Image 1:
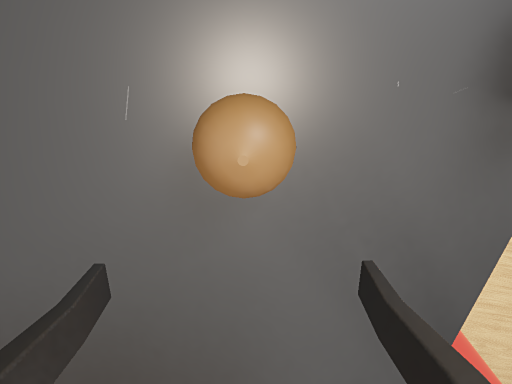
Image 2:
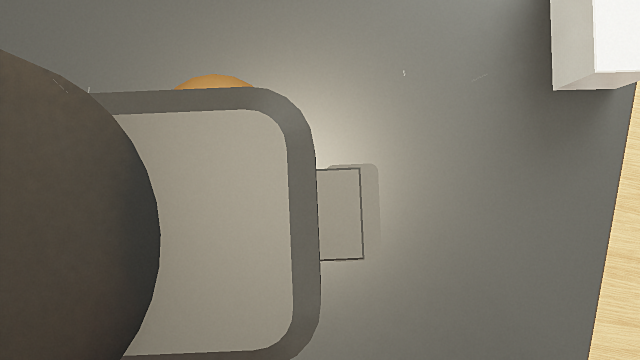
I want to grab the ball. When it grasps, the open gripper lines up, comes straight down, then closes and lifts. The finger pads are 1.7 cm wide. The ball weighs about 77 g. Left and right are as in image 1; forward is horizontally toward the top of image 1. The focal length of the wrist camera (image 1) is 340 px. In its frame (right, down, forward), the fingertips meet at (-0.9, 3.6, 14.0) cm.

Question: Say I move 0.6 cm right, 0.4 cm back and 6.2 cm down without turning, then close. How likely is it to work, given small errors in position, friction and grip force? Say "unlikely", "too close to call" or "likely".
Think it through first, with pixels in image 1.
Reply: Open fingertips: (160, 223) and (337, 221)
Their height above the table: 5.6 cm
Way in: clear.
Between the pads: nothing. They close 1.1 cm to the side of it.
Answer: unlikely

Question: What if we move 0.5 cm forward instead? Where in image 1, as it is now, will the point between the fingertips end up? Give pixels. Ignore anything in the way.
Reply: (234, 269)

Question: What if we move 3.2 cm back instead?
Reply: (236, 340)

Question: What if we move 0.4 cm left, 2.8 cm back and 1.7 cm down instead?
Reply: (229, 306)

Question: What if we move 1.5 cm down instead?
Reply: (236, 260)
